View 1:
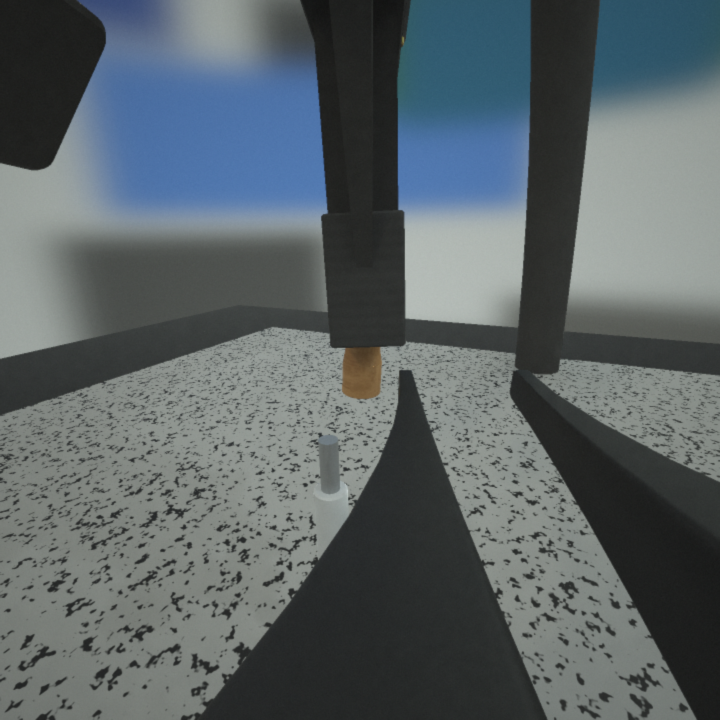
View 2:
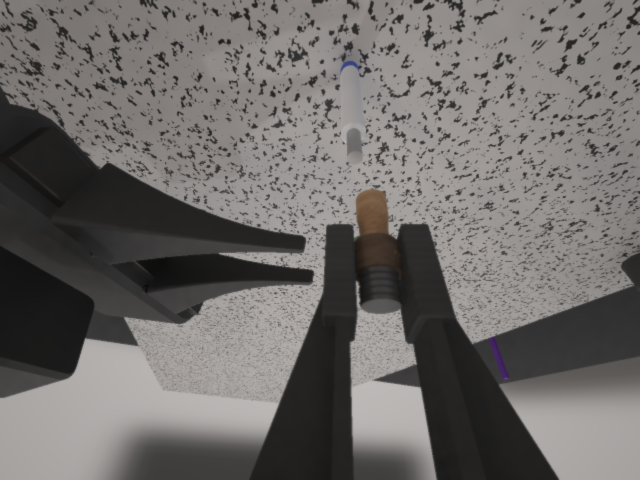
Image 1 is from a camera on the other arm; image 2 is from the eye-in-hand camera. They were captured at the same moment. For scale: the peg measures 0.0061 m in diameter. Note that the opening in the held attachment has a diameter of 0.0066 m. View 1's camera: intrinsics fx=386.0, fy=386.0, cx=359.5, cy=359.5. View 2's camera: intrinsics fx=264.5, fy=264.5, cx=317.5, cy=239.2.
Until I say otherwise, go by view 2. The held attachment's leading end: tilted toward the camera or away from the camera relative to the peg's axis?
Toward
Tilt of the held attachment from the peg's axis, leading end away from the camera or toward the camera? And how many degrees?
Toward, 3°
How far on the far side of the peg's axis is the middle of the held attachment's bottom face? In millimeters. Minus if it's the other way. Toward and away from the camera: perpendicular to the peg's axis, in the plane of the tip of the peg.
10.7
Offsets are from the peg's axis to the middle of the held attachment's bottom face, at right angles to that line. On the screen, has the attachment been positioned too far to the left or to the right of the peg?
It has been positioned too far to the right.
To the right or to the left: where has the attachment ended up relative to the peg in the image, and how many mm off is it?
To the right, 4.6 mm
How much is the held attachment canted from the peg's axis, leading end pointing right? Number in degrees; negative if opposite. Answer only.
0
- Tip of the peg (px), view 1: (328, 439)
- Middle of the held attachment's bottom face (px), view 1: (361, 391)
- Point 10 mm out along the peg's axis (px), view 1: (326, 409)
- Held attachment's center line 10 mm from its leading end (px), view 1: (362, 360)
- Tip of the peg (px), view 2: (355, 158)
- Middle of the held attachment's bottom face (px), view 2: (370, 199)
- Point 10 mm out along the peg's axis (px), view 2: (355, 173)
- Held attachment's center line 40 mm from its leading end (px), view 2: (379, 295)
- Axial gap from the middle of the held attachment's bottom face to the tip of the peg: 13.2 mm
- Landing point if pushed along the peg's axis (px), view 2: (368, 178)
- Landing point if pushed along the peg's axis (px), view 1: (361, 430)
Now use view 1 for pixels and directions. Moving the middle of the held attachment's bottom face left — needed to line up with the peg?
Yes
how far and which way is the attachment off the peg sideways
10.6 mm right
